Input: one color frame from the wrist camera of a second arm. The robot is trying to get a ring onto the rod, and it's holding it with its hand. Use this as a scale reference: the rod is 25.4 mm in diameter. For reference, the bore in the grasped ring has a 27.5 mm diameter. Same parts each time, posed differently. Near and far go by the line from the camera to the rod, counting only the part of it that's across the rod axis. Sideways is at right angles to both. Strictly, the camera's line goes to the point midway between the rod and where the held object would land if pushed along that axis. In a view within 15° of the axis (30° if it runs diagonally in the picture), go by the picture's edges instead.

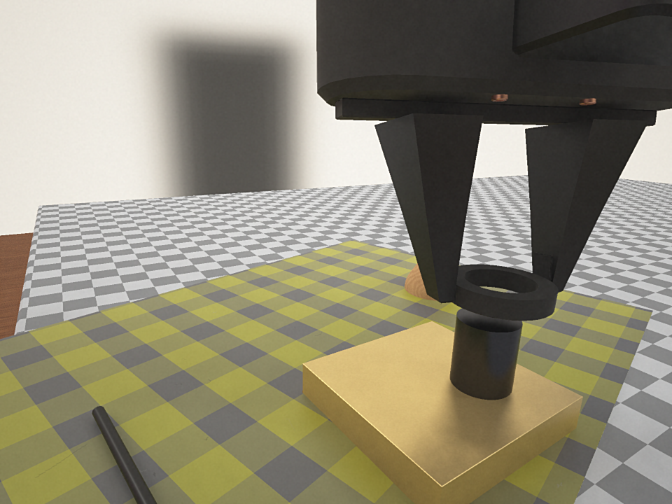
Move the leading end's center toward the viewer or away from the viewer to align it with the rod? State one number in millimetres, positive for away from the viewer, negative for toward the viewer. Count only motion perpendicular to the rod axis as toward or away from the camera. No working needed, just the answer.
0.2
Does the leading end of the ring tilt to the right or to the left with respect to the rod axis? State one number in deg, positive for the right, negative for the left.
-1
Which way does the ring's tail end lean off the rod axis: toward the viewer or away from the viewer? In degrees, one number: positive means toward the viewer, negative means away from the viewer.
-1
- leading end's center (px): (497, 298)
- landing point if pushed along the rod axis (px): (494, 319)

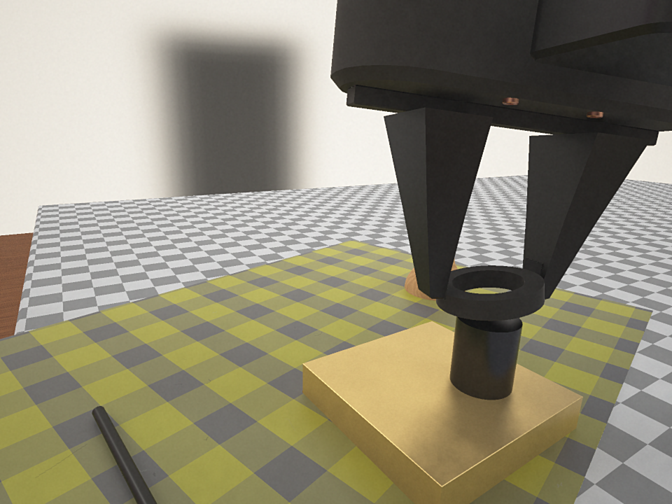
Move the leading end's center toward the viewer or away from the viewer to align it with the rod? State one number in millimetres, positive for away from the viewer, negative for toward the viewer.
-1.5
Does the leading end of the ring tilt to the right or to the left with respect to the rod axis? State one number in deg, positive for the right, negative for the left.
9
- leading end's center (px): (488, 299)
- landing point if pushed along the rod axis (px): (486, 316)

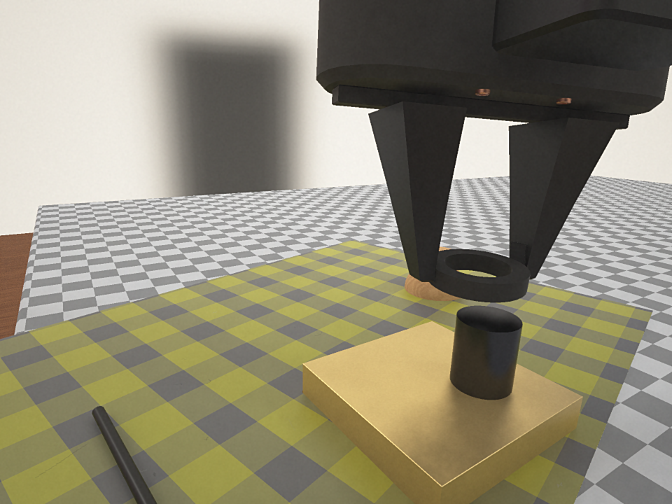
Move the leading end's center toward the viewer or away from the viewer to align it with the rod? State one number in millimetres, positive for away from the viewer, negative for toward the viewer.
-11.1
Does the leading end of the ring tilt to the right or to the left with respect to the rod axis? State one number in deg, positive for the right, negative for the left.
-2
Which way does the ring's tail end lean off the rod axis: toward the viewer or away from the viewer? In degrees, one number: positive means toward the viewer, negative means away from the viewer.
2
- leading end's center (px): (474, 281)
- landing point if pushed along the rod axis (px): (472, 305)

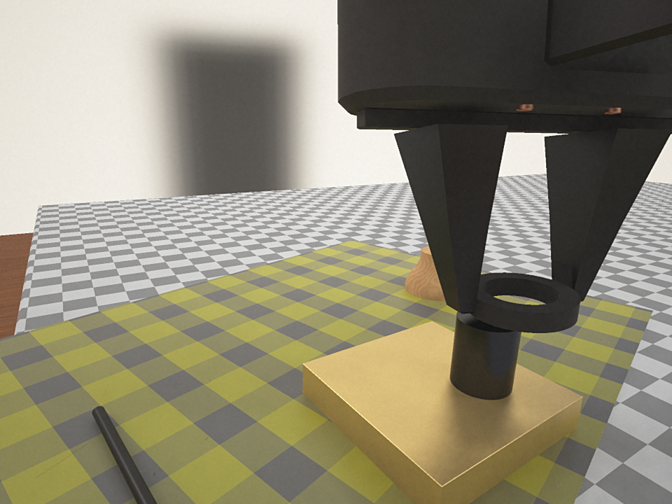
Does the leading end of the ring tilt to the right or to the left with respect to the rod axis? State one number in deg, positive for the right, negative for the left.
2
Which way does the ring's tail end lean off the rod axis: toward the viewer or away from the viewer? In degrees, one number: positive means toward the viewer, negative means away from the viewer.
1
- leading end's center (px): (518, 308)
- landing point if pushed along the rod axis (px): (516, 322)

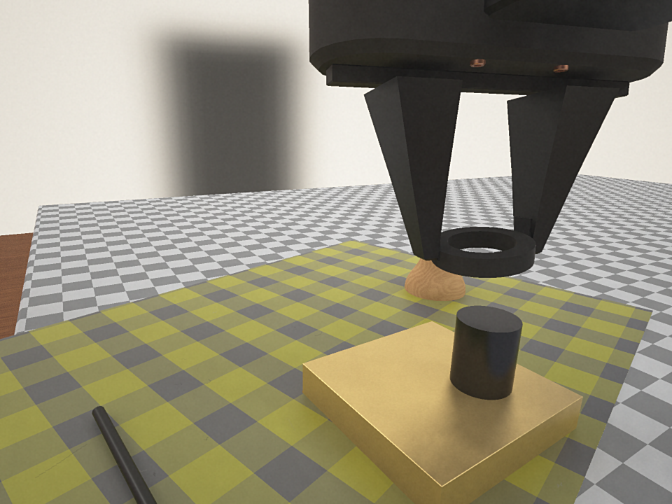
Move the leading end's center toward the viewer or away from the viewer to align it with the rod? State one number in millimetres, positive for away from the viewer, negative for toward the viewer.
-12.7
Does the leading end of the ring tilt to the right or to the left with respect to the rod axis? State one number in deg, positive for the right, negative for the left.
4
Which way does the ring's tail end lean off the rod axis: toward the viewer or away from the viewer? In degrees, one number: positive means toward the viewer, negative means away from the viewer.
5
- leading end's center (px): (480, 258)
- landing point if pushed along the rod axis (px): (475, 304)

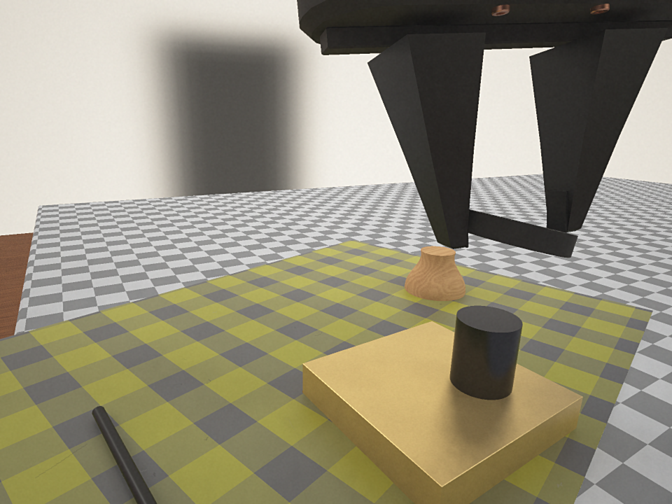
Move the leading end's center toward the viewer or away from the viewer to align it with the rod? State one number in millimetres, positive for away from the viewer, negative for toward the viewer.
5.2
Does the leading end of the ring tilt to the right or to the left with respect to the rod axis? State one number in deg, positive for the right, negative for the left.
-9
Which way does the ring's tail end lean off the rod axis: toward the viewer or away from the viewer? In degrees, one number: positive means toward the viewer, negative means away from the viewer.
-10
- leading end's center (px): (510, 241)
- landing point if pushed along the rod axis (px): (498, 325)
